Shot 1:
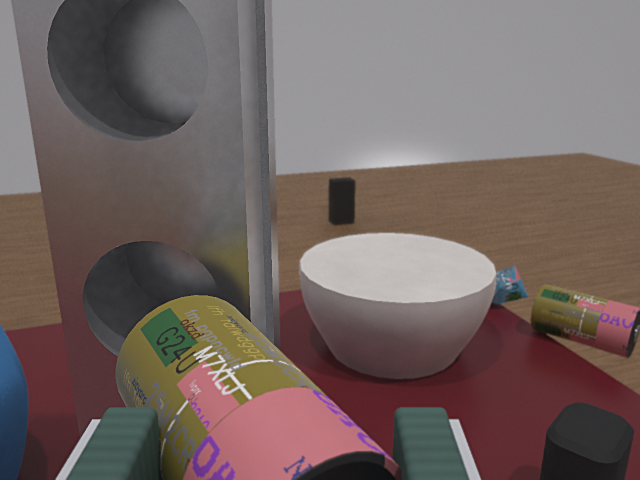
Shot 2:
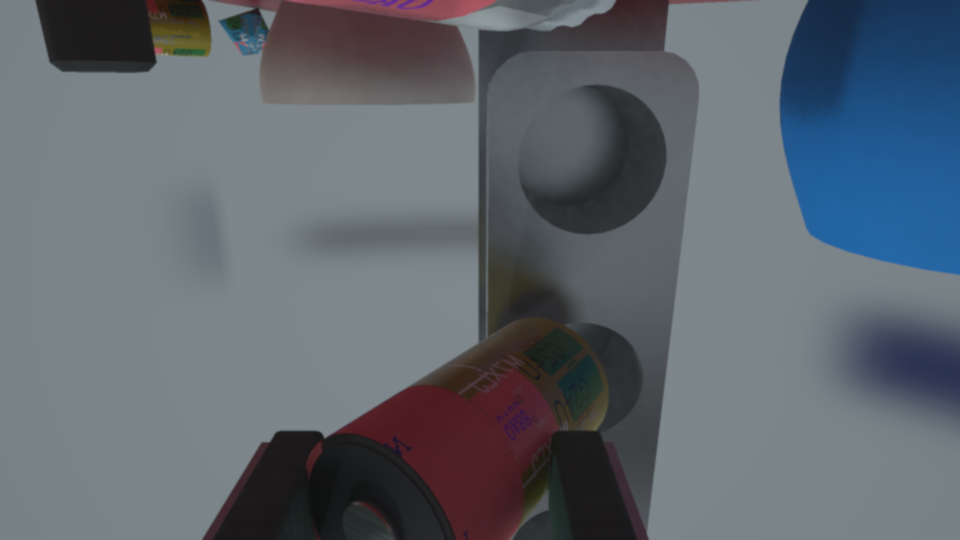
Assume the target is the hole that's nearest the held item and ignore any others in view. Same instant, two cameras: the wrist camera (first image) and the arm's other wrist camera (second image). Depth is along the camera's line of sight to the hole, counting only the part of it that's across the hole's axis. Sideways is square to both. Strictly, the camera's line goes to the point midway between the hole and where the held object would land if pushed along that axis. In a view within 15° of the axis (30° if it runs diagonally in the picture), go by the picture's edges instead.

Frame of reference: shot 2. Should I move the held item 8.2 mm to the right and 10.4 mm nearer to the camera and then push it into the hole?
No. That move goes the wrong way. Tilt the held item's rear end 30° to the right and 13° further from the camera, pivoting on its tip. Move the held item 8.2 mm to the right and 10.4 mm further from the camera. Then guide it straight in.
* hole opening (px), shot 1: [152, 306]
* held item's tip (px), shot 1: [186, 358]
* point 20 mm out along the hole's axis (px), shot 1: [127, 345]
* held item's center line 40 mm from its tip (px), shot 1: [263, 462]
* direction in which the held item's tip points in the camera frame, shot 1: [-0.53, -0.31, 0.79]
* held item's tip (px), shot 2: [544, 381]
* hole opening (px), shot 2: [578, 382]
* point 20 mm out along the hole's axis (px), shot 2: [592, 425]
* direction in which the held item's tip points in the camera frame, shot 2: [0.53, -0.22, 0.82]
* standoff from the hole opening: 12.6 mm
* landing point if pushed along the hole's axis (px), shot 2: [539, 357]
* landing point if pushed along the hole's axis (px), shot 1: [197, 333]
